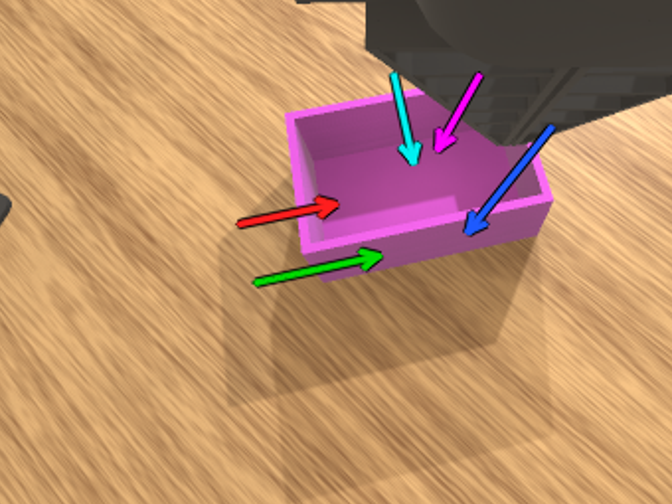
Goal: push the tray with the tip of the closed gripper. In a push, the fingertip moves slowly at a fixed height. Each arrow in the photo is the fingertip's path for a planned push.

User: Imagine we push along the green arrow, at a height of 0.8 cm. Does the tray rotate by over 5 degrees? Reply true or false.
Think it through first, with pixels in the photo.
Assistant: The push goes from (256, 282) to (378, 256).
In the photo, it goes mostly right.
The center of mass is at (417, 181). Projected to the push's height, it's at (418, 190).
The push's line passes below the center of mass.
Pushing right, below the center of mass, turns it counterclockwise.
Answer: true
